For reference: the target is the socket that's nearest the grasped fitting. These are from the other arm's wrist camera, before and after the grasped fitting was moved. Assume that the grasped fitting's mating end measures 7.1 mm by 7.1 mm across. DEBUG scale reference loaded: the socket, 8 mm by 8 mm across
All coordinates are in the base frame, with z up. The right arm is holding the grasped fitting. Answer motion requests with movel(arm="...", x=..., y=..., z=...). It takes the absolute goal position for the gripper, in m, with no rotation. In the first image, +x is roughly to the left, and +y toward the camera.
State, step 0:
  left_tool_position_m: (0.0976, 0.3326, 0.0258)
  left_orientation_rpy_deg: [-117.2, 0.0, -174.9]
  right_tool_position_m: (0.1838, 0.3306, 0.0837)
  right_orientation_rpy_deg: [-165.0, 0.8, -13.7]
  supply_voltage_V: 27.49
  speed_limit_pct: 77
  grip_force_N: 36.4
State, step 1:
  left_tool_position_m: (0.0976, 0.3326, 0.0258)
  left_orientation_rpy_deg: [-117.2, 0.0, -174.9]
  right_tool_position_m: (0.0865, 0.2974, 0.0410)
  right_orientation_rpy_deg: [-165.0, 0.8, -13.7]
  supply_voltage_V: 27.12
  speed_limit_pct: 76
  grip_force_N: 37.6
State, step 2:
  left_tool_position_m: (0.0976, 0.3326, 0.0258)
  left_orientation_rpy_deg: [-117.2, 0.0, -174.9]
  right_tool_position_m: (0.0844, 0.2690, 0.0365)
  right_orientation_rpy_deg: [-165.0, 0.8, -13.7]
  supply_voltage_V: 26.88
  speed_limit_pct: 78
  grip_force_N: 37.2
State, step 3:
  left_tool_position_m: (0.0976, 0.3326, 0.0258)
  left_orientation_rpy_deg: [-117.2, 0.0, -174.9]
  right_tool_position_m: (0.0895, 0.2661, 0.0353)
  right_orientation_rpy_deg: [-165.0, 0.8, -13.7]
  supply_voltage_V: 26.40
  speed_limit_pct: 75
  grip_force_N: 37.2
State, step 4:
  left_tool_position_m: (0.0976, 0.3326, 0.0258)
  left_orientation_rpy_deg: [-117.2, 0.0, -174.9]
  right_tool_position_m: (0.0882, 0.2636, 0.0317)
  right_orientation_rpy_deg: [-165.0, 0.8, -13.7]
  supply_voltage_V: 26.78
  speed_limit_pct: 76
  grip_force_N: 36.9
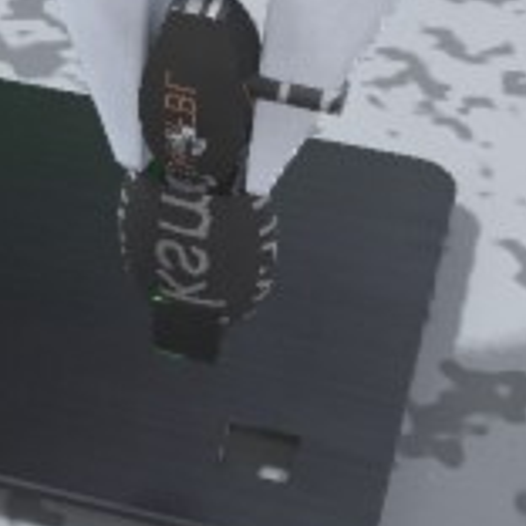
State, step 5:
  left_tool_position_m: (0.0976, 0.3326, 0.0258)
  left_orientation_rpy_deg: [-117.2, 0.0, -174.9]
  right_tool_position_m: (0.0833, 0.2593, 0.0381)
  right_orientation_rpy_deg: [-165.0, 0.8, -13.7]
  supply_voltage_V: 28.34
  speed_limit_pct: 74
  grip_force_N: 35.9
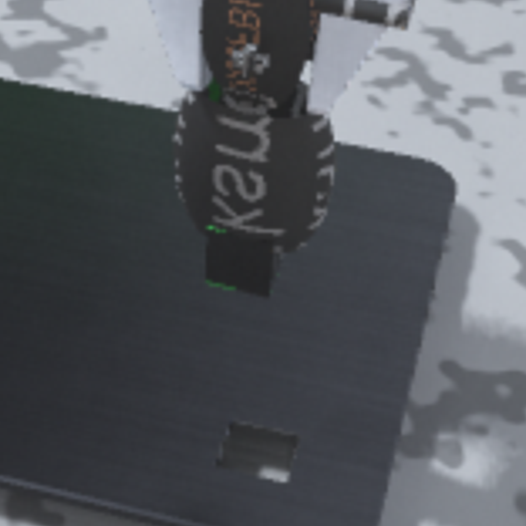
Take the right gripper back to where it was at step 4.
movel(arm="right", x=0.0882, y=0.2636, z=0.0317)

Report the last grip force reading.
35.9 N
